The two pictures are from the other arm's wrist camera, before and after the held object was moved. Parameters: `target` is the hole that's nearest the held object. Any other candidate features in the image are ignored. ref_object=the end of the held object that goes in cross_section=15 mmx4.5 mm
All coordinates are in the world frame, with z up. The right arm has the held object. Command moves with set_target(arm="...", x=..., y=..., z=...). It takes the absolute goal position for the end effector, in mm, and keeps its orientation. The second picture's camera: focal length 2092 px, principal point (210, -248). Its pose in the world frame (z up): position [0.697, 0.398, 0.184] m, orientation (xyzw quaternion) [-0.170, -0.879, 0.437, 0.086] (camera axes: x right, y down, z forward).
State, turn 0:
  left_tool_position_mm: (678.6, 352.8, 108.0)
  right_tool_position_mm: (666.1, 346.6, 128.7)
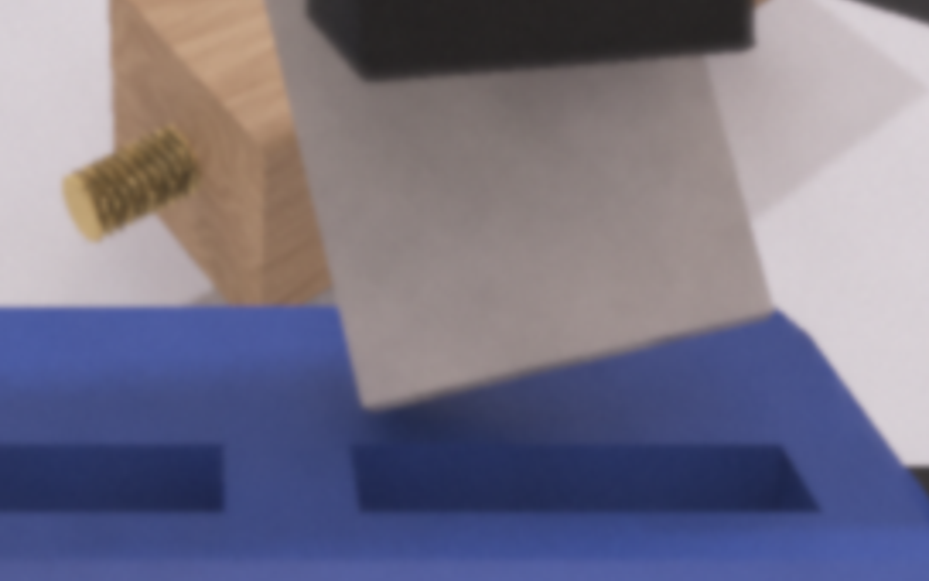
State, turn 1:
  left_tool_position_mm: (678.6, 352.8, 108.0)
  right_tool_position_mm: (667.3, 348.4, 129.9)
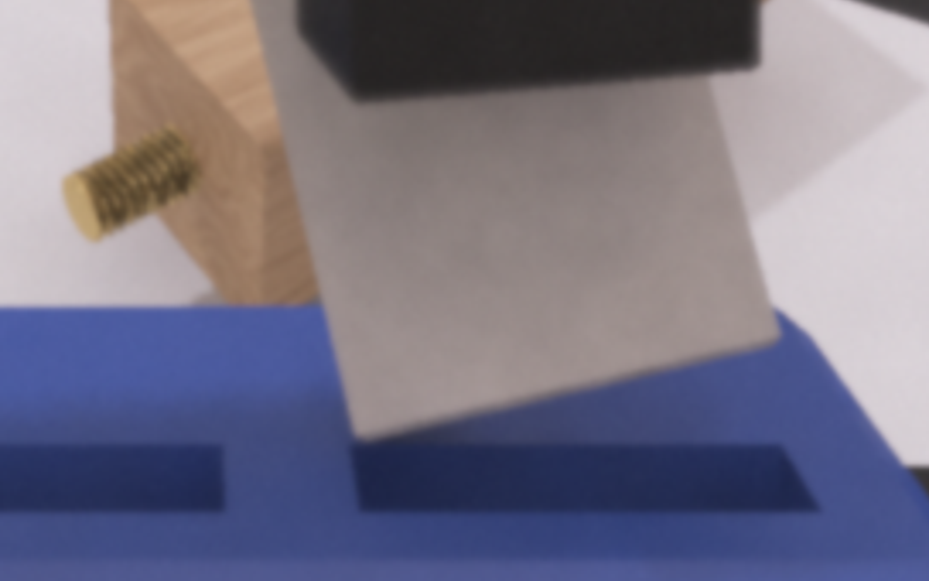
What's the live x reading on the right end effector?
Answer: 667.3
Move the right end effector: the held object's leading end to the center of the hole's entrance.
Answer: set_target(arm="right", x=668.3, y=351.2, z=128.7)
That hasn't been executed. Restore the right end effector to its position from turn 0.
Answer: set_target(arm="right", x=666.1, y=346.6, z=128.7)
